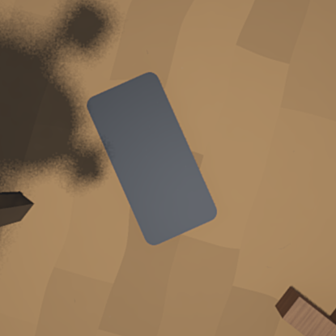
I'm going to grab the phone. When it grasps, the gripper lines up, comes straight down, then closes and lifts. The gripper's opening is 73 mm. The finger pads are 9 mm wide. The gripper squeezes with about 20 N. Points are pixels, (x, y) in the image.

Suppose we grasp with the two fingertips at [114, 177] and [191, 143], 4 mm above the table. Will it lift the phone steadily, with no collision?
Yes.
